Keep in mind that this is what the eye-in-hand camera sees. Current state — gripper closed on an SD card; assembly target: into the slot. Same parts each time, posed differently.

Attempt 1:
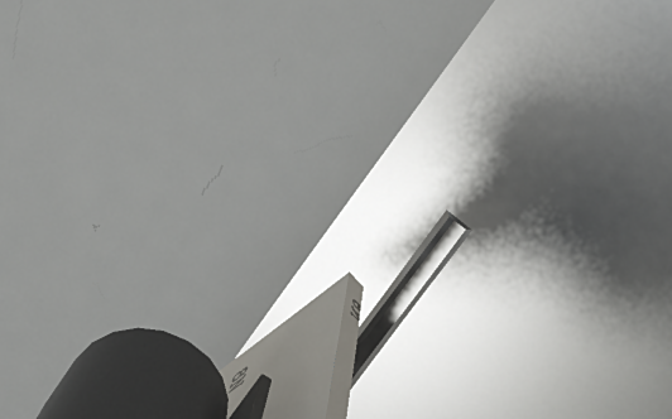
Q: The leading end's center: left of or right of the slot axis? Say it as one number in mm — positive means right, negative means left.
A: -4.9
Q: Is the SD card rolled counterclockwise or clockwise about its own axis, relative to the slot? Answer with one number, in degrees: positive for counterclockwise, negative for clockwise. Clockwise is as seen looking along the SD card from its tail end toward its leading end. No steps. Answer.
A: -16
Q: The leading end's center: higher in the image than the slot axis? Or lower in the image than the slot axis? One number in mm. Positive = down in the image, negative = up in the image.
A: -3.2
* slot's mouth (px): (397, 301)
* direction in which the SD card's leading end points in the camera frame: [-0.01, -0.26, 0.97]

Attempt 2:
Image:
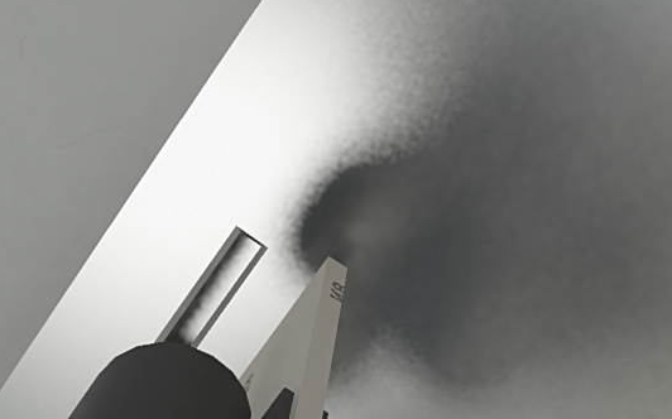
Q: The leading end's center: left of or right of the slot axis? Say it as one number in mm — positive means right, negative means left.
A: 9.6
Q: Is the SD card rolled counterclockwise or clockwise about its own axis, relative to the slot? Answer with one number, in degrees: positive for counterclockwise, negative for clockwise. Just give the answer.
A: 0
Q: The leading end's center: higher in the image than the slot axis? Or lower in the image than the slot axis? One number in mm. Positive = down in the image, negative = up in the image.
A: 0.2
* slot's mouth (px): (182, 334)
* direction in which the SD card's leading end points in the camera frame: [-0.01, -0.26, 0.97]

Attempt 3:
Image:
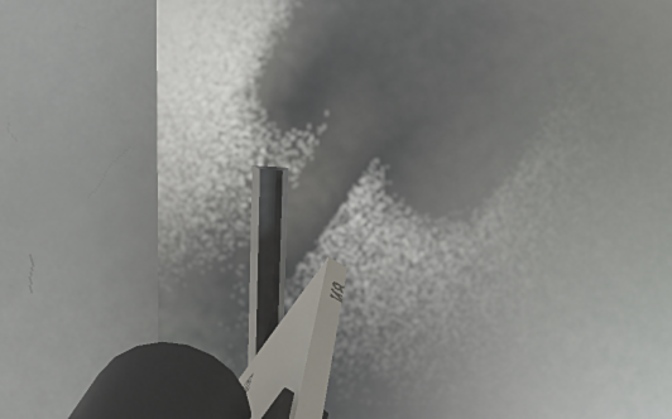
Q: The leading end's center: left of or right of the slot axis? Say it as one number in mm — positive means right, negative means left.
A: 2.6
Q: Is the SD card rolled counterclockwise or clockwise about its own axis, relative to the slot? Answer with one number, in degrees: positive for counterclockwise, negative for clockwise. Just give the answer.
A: -31
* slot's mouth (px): (267, 275)
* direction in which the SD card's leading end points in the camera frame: [-0.01, -0.26, 0.97]
